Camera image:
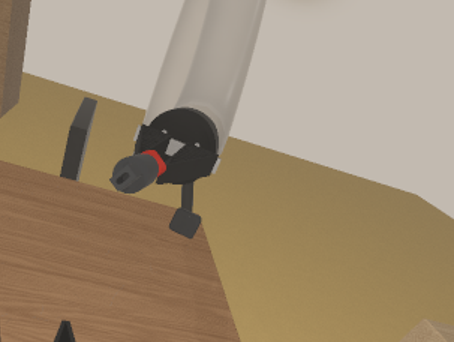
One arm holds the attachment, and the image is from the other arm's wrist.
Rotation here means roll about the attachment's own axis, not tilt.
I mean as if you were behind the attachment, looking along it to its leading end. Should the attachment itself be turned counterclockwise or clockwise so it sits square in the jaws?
clockwise
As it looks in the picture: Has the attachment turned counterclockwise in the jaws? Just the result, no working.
no
